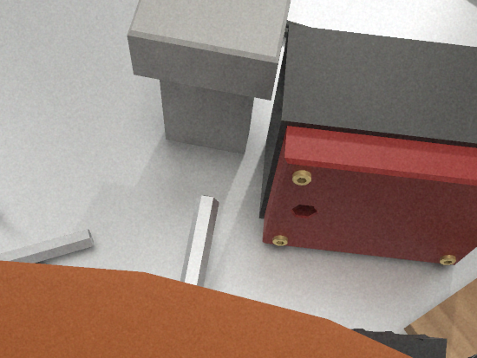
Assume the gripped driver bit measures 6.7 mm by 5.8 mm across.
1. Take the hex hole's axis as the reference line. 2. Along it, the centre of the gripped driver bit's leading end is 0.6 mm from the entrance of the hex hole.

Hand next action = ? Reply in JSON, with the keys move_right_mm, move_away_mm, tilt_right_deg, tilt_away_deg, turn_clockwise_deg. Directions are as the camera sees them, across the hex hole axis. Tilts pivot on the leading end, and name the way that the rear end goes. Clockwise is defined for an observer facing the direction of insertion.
{"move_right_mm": 28.3, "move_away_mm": 3.4, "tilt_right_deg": 4, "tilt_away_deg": -7, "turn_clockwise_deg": 1}
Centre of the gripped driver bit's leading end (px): (208, 199)
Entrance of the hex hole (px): (304, 211)
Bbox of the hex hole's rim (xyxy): [292, 205, 316, 217]
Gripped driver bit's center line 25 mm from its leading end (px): (192, 281)
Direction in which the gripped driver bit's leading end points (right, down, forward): [0.17, -0.96, 0.21]
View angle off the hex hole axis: 60°
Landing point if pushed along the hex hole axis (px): (208, 197)
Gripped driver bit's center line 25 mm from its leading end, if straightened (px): (197, 278)
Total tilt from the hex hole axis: 8°
